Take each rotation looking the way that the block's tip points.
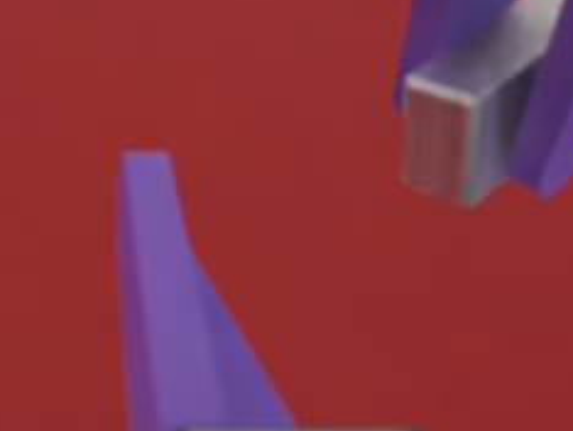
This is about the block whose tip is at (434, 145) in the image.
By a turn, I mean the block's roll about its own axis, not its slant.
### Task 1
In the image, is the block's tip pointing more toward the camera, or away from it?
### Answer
toward
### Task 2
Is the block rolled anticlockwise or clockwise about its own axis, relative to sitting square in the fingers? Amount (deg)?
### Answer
clockwise, 14°
